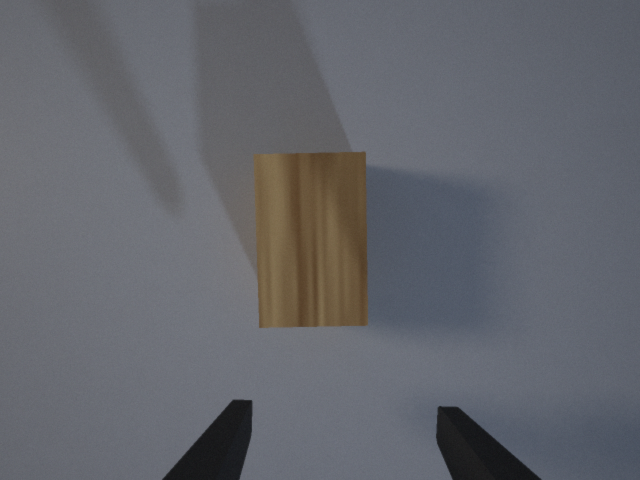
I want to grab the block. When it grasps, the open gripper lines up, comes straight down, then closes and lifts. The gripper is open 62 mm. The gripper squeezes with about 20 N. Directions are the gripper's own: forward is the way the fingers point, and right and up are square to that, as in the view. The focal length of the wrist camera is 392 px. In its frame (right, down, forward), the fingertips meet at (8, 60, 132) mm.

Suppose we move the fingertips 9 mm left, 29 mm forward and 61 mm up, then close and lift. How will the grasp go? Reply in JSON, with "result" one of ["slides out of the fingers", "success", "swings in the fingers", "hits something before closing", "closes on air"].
{"result": "success"}

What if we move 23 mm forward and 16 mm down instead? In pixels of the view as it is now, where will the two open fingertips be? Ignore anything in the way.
(261, 424) and (417, 429)

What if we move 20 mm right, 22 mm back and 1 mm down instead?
(310, 462) and (532, 470)

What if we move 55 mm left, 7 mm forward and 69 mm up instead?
(99, 204) and (280, 209)

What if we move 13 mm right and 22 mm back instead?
(285, 458) and (507, 465)

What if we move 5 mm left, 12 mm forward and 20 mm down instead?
(242, 452) and (409, 457)

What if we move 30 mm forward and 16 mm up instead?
(265, 340) and (417, 345)
